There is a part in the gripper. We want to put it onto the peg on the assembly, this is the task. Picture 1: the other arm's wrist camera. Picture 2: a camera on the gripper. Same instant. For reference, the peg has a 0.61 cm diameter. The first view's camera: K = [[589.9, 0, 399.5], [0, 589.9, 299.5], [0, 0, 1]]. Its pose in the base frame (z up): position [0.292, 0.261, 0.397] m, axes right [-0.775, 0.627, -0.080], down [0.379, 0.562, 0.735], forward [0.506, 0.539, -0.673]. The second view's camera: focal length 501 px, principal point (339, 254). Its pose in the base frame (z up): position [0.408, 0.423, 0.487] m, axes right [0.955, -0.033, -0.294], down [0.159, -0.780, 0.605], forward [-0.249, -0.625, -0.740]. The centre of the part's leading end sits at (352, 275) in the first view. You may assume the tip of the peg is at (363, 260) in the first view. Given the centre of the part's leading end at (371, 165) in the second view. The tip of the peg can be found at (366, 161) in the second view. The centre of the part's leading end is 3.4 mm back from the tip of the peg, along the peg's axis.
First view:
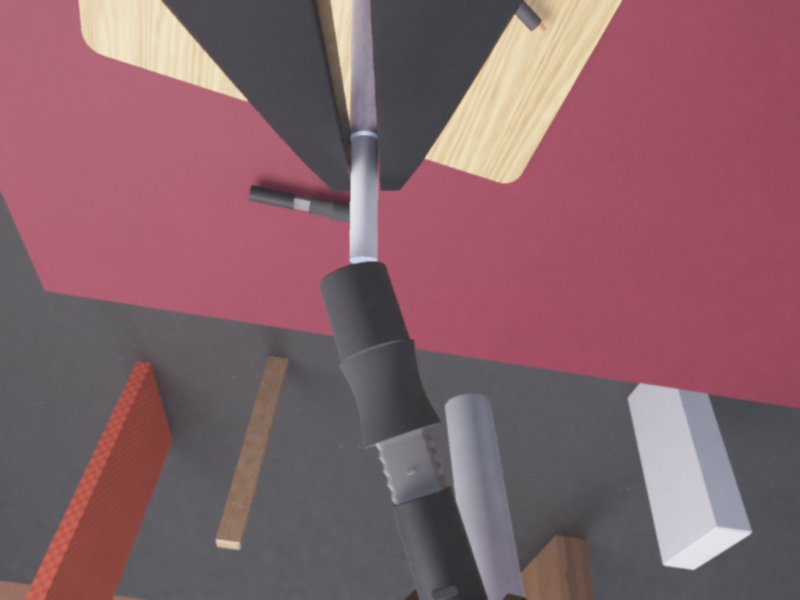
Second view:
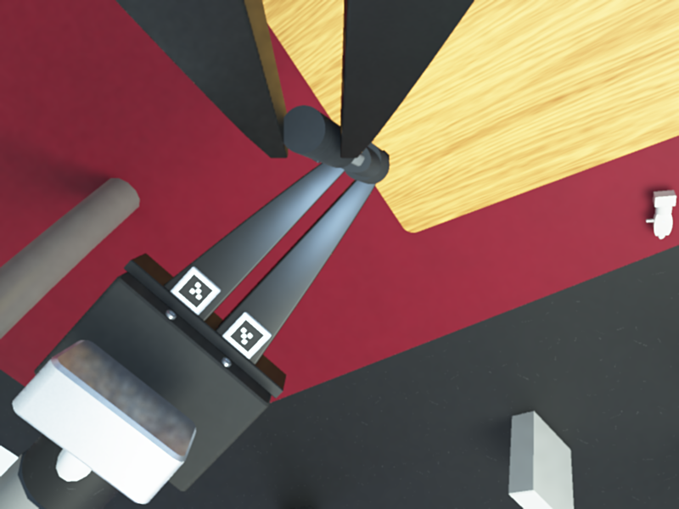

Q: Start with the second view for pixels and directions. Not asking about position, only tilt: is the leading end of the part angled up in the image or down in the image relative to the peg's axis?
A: Down

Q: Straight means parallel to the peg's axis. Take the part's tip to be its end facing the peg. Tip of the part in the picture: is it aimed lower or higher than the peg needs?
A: lower

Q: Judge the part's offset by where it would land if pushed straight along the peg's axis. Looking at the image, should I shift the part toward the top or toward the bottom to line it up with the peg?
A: Shift it toward the top of the image.

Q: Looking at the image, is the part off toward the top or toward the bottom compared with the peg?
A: It's off toward the bottom of the image.

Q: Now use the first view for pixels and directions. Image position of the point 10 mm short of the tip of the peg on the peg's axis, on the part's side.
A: (363, 305)

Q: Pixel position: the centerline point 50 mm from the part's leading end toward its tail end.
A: (424, 505)

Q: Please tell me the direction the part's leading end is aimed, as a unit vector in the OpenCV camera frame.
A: [-0.30, -0.92, 0.26]

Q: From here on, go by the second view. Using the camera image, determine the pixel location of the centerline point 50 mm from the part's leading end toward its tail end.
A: (337, 147)

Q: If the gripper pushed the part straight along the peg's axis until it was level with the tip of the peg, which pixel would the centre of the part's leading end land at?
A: (371, 165)

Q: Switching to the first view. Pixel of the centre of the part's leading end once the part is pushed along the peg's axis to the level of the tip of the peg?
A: (352, 260)
